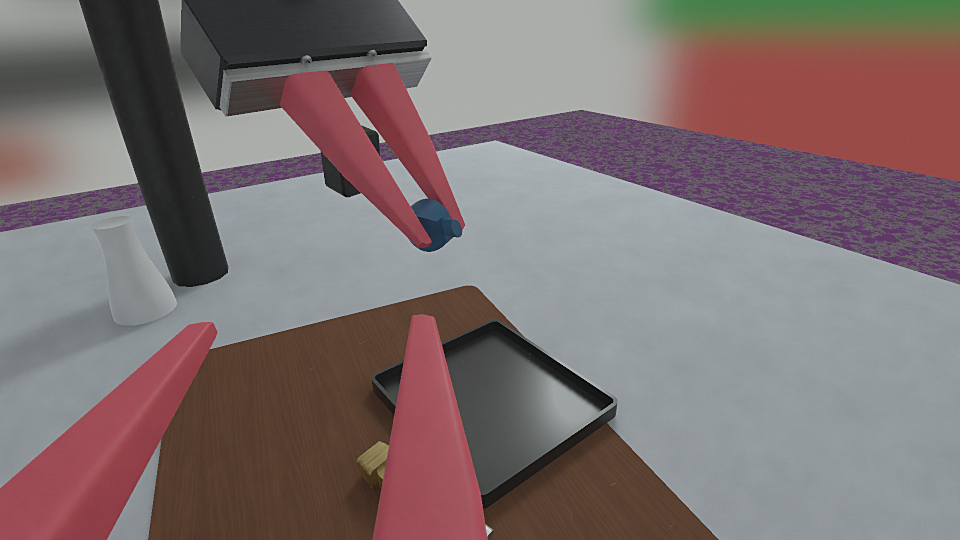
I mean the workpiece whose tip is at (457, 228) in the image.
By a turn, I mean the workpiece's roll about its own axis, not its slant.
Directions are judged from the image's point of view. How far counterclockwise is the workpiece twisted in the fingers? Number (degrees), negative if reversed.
17
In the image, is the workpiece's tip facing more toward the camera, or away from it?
toward
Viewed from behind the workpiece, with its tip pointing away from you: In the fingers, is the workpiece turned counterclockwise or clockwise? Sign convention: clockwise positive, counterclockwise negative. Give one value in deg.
17
